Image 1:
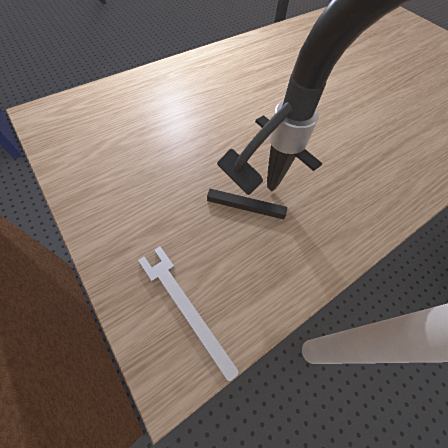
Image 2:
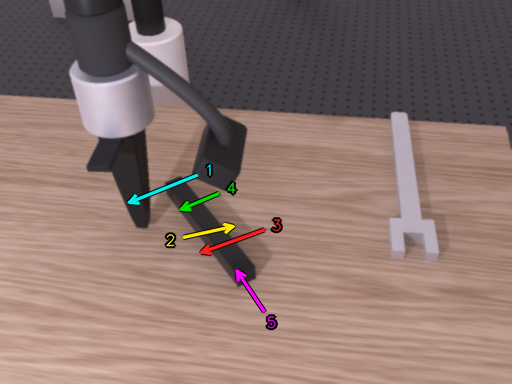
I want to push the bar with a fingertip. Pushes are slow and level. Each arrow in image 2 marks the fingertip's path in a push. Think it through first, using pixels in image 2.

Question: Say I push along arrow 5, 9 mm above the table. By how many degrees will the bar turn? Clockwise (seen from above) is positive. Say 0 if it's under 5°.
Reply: Center of mass: (207, 227)
Path: (264, 311) to (237, 271)
The line of the push goes through the center of mass.
That leaves almost no lever to turn it.
Answer: 0
